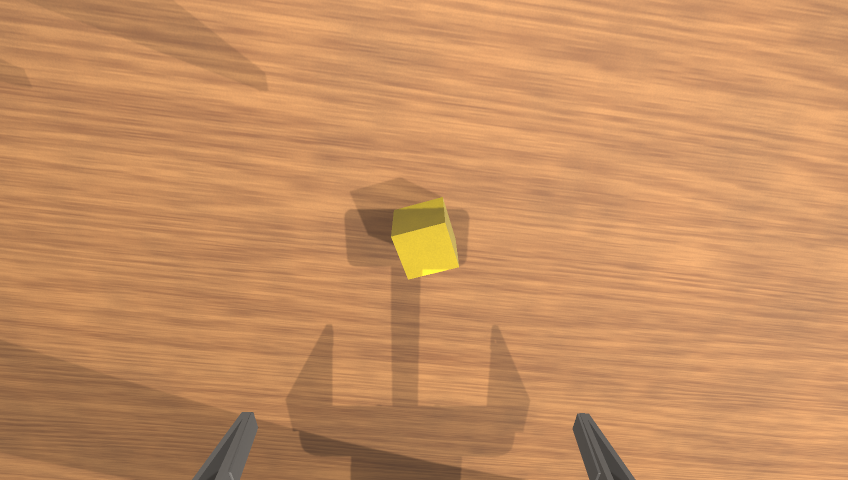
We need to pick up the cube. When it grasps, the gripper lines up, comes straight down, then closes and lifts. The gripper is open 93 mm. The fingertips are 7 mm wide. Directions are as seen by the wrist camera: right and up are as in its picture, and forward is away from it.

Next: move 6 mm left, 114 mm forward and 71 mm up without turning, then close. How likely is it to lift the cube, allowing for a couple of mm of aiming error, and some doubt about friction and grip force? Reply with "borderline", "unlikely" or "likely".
unlikely

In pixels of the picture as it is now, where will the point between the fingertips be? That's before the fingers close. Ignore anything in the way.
[409, 206]

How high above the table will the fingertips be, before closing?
5 mm

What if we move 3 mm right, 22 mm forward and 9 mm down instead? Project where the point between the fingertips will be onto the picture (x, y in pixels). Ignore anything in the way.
[427, 419]

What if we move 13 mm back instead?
[415, 442]

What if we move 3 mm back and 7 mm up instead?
[416, 401]

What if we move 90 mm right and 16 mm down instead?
[723, 475]
